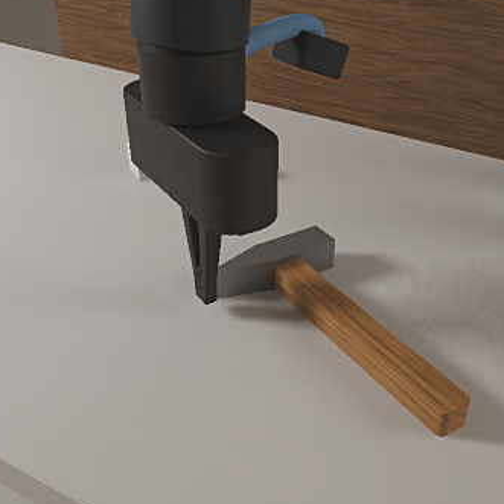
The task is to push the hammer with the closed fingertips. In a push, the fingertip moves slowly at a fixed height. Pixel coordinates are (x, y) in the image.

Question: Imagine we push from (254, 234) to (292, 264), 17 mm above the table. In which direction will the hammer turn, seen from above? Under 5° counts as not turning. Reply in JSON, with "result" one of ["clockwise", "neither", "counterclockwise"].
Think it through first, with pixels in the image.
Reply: In the image, it goes mostly right.
The center of mass is at (289, 268). Projected to the push's height, it's at (289, 263).
The push's line passes through the center of mass.
Pushing right, through the center of mass, slides it with almost no turn.
Answer: {"result": "neither"}
